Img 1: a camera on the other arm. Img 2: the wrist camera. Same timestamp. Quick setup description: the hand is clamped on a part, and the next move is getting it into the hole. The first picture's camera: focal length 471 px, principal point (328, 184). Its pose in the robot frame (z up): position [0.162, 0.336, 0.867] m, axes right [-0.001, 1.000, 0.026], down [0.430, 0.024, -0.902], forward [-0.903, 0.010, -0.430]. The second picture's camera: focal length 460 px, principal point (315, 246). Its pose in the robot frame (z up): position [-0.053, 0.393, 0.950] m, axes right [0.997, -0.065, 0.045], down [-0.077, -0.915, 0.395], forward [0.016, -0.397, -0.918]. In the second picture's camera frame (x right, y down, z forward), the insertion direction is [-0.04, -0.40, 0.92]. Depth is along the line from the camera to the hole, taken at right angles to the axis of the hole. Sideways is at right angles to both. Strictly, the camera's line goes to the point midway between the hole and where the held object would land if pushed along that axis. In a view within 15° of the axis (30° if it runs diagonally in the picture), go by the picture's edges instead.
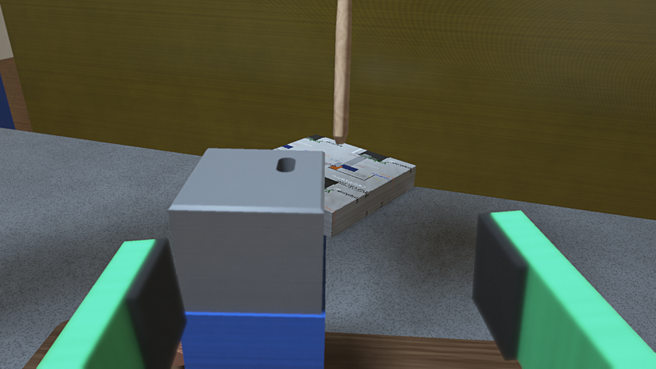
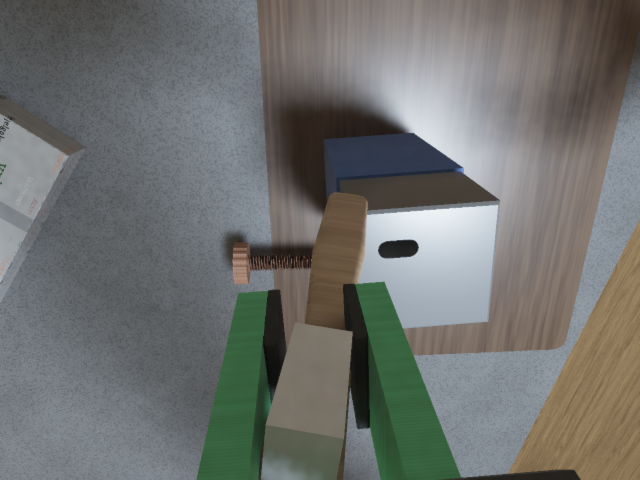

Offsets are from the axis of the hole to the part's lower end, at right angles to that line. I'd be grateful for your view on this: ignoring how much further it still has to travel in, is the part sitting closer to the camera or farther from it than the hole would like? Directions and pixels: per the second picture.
closer
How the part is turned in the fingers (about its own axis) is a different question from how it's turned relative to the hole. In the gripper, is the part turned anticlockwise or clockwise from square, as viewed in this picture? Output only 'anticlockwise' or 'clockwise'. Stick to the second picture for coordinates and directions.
clockwise
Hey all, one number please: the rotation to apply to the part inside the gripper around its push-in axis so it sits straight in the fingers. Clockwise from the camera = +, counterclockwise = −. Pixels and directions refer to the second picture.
-10°
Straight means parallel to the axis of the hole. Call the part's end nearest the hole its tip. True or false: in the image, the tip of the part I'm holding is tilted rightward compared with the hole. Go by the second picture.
True
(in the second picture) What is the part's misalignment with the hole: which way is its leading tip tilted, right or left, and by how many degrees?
Right, 9 degrees
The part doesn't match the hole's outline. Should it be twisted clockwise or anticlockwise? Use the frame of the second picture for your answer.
anticlockwise
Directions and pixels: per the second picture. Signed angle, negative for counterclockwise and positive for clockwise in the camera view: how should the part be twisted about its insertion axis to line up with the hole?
-10°
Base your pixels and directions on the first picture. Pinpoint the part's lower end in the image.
(340, 142)
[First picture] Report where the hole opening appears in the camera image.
(286, 164)
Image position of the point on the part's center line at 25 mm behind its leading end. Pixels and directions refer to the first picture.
(342, 86)
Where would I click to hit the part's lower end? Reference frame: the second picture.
(348, 198)
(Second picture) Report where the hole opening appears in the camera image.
(398, 249)
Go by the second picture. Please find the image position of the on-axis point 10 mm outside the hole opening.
(404, 260)
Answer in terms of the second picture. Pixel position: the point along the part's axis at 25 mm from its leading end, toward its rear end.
(343, 223)
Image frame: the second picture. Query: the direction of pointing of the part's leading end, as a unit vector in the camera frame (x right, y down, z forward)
[0.12, -0.41, 0.91]
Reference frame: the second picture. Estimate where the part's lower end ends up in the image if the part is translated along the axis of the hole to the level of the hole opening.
(347, 195)
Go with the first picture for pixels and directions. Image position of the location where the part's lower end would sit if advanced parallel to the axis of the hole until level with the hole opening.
(340, 149)
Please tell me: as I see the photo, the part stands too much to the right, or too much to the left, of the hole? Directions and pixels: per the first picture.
Too much to the right
